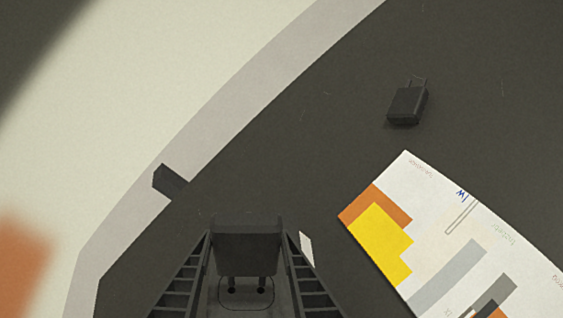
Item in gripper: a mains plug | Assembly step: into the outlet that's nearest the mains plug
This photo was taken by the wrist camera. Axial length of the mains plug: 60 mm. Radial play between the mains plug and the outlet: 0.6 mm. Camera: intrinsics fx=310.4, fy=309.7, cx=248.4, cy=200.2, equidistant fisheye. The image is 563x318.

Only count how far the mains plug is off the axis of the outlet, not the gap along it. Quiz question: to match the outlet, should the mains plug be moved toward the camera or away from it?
Away from it
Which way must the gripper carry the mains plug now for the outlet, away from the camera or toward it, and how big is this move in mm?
Away from the camera, 1 mm.
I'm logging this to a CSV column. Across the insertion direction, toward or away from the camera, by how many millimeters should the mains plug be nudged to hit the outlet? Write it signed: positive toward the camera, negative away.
-1
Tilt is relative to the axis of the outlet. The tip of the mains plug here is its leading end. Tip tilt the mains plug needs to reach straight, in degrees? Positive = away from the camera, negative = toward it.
+2°
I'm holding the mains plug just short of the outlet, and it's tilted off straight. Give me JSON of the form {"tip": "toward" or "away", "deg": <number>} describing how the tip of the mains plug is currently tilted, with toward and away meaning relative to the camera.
{"tip": "toward", "deg": 2}
